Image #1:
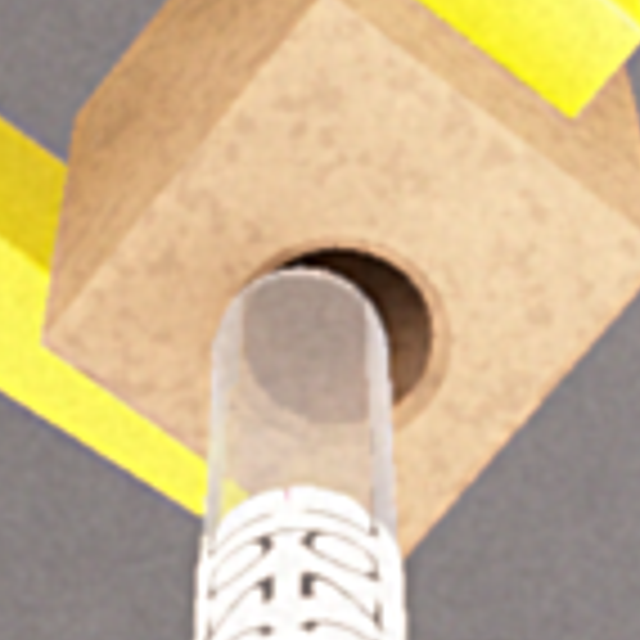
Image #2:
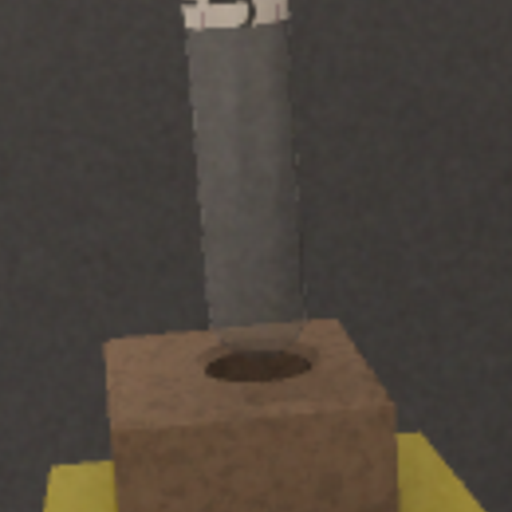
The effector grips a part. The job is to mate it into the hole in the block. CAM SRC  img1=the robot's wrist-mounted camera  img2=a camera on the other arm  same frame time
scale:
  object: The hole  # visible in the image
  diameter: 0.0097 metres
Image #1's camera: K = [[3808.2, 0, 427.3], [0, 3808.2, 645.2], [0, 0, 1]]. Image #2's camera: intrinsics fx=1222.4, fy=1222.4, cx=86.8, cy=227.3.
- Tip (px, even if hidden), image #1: (300, 324)
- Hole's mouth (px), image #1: (338, 343)
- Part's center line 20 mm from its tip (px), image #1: (300, 488)
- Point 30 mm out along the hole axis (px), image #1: (344, 606)
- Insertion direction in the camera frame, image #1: [-0.03, -0.45, 0.89]
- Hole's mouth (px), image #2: (257, 359)
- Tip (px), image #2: (260, 356)
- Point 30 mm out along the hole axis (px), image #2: (234, 27)
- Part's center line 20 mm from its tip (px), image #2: (244, 134)
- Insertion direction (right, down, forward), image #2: [0.10, 0.97, 0.23]
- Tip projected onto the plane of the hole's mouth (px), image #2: (260, 368)
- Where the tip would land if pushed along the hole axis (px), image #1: (300, 315)

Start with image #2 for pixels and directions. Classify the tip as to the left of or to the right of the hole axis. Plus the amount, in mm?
0.3 mm right

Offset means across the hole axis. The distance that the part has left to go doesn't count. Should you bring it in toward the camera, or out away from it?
Out away from it

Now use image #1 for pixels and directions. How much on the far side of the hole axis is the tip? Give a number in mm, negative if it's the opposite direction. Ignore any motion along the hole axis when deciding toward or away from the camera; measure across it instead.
-1.5
